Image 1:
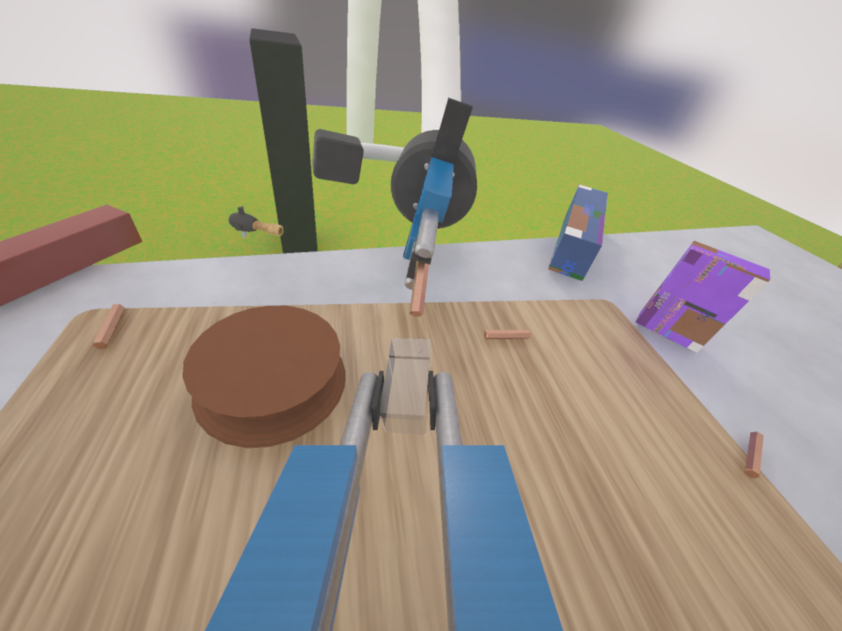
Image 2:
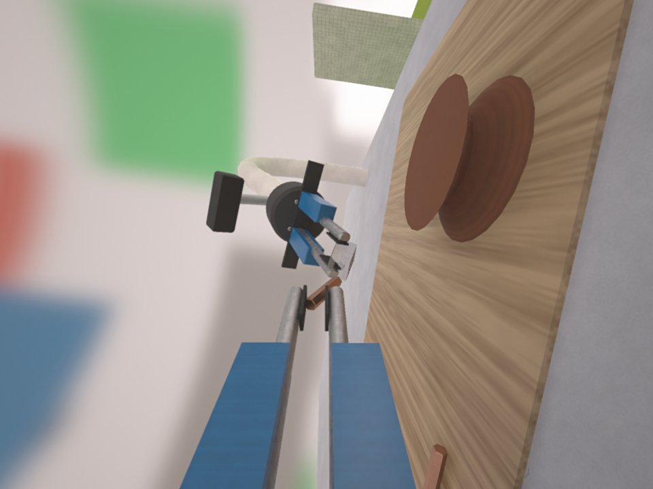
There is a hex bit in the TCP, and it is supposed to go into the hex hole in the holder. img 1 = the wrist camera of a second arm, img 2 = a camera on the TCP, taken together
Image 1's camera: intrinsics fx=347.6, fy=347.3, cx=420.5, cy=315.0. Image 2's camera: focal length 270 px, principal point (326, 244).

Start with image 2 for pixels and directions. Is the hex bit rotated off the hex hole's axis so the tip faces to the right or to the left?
right
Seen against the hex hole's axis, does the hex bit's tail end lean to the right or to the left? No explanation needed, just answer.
left
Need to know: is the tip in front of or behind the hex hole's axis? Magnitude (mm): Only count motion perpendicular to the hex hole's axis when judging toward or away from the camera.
in front, 0.4 mm
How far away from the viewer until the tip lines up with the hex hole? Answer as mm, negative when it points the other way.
0.4
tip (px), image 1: (416, 314)
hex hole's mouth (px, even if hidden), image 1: (412, 349)
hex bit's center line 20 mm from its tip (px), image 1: (420, 281)
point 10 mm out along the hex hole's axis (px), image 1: (414, 332)
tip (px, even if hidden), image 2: (337, 280)
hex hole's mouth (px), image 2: (339, 267)
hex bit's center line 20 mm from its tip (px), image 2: (323, 292)
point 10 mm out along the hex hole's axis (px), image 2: (337, 272)
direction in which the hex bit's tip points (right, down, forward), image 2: [0.44, -0.23, 0.87]
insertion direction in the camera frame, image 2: [0.16, -0.30, 0.94]
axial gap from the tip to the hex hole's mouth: 23.8 mm
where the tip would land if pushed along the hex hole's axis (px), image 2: (341, 267)
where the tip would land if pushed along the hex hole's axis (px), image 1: (411, 350)
